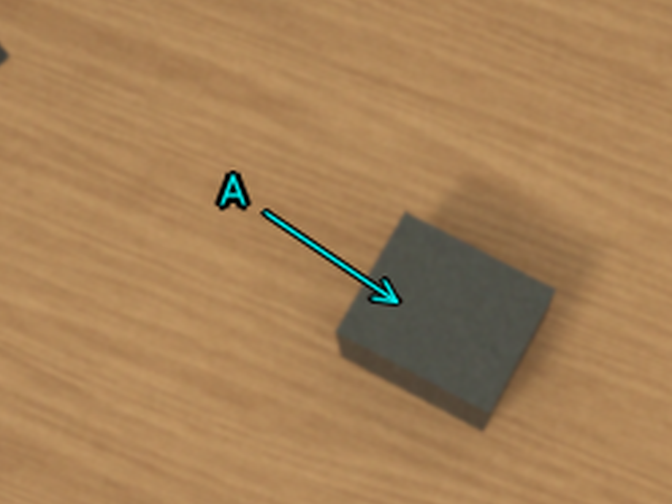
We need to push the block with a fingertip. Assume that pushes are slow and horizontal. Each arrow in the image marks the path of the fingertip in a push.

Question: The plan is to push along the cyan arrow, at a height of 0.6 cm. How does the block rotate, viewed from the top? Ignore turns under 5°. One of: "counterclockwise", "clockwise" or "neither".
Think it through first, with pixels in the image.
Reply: The push goes from (265, 212) to (396, 301).
In the image, it goes mostly right.
The center of mass is at (444, 324). Projected to the push's height, it's at (444, 332).
The push's line passes through the center of mass.
Pushing right, through the center of mass, slides it with almost no turn.
Answer: neither
